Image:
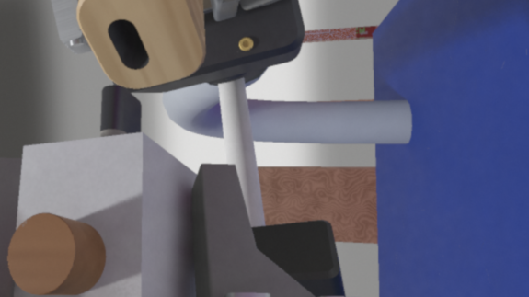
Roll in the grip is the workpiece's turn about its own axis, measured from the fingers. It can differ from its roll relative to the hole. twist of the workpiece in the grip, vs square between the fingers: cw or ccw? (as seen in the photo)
ccw
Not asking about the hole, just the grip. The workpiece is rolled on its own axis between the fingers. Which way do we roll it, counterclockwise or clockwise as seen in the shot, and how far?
Clockwise, 25°
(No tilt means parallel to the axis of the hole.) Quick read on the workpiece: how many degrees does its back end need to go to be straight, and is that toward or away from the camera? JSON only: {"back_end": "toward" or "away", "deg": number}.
{"back_end": "toward", "deg": 26}
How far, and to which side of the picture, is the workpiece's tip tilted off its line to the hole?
5° to the left
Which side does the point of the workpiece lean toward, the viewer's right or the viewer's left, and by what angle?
The viewer's left, 5°
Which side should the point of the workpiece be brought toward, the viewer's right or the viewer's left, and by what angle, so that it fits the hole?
The viewer's right, 5°
